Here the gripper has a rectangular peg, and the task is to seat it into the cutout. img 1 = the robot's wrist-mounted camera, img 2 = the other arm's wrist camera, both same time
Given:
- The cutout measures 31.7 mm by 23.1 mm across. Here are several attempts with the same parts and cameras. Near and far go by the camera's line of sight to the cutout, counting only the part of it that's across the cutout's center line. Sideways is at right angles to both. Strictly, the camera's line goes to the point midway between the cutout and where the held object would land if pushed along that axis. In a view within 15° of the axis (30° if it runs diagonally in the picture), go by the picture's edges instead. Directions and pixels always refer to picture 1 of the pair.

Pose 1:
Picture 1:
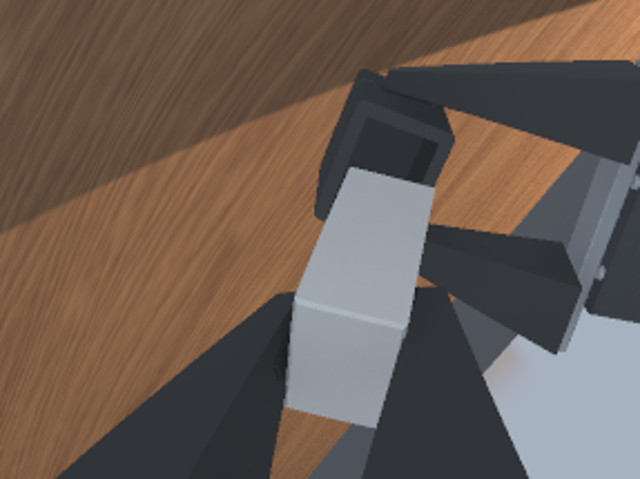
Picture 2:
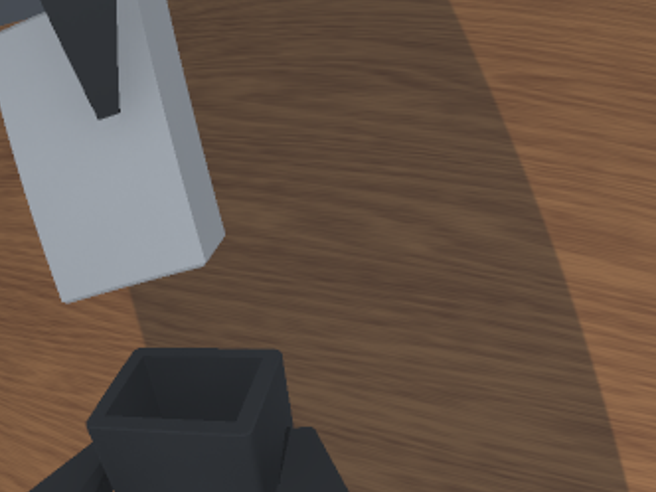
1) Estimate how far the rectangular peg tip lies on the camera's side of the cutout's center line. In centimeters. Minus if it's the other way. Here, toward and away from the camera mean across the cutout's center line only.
-0.2

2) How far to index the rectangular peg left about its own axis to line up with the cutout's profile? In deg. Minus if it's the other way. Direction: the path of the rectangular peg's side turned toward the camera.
-11

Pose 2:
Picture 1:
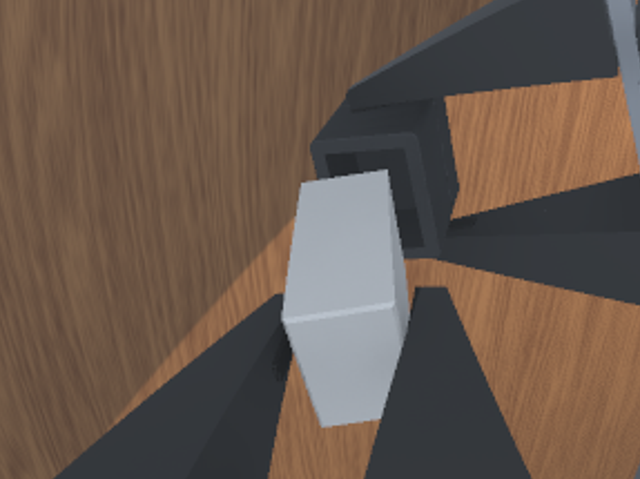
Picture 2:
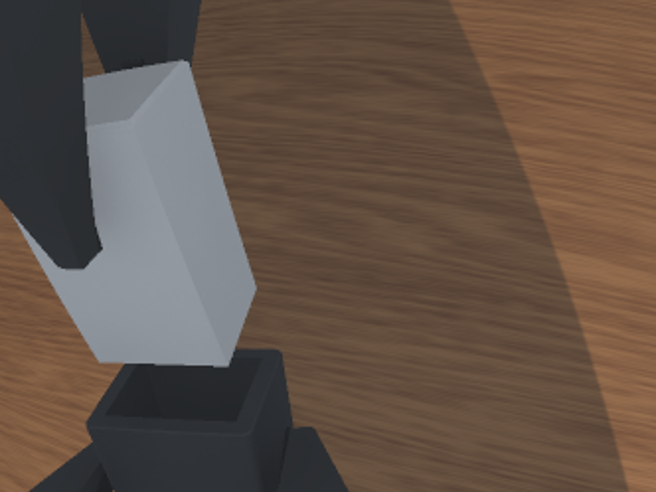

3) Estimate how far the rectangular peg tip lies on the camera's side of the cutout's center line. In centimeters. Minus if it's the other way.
0.0

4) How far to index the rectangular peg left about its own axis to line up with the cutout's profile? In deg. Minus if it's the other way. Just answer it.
+3

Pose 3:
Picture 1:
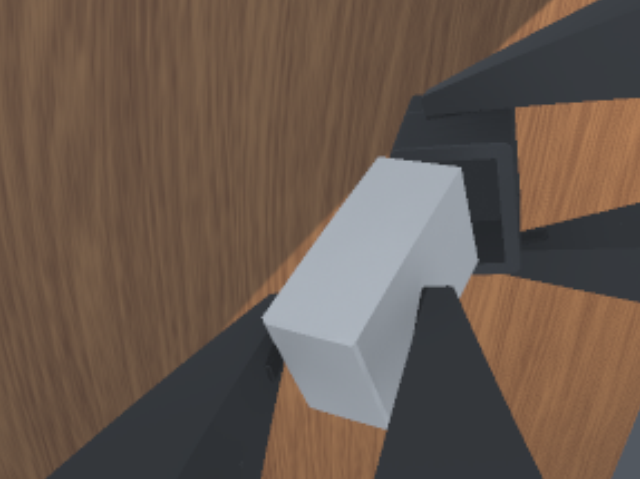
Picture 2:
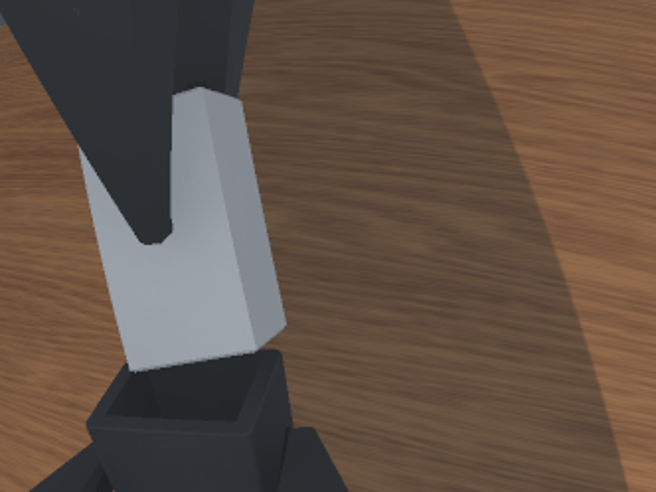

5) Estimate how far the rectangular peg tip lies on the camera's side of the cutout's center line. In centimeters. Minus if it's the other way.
+0.4

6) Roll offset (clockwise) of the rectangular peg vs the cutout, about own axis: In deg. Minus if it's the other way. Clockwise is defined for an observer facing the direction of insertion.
0

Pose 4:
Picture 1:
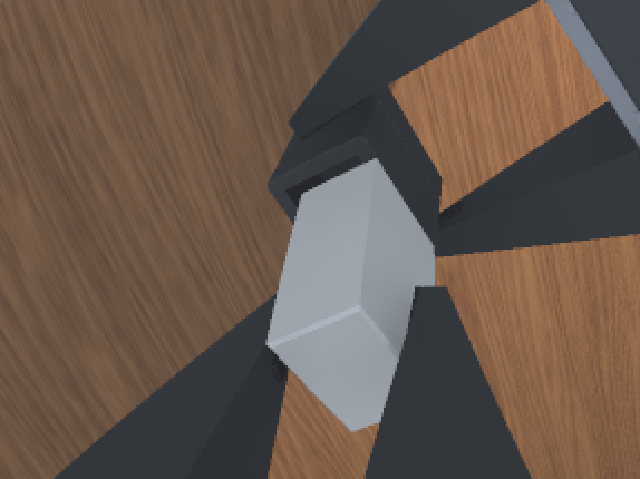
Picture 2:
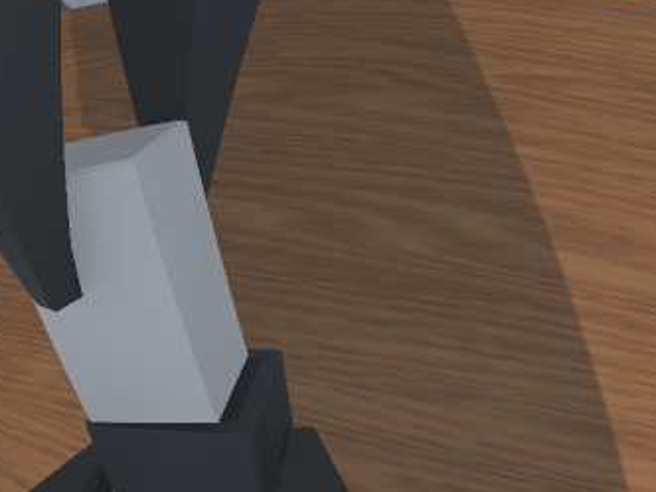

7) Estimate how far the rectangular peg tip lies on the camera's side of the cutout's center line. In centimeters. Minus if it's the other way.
+0.4

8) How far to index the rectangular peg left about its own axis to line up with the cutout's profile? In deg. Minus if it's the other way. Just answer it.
+1

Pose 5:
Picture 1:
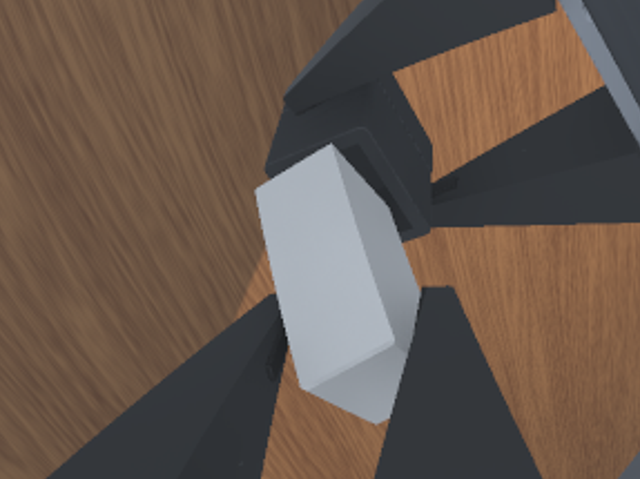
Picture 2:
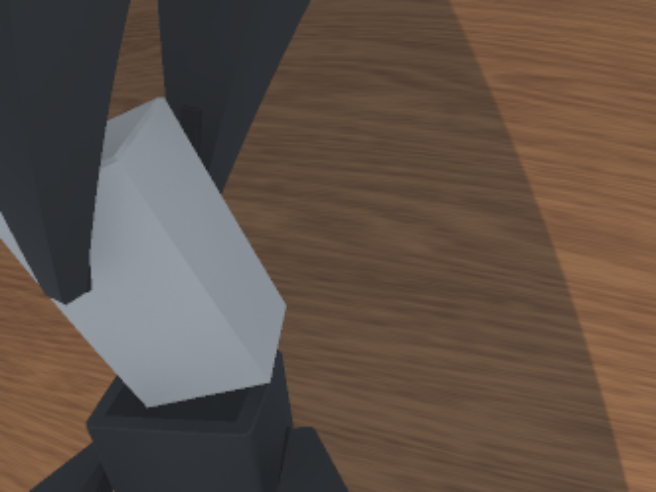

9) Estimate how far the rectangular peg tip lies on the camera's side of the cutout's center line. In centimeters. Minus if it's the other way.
+0.6

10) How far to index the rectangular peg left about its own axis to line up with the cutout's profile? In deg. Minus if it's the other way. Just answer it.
-1
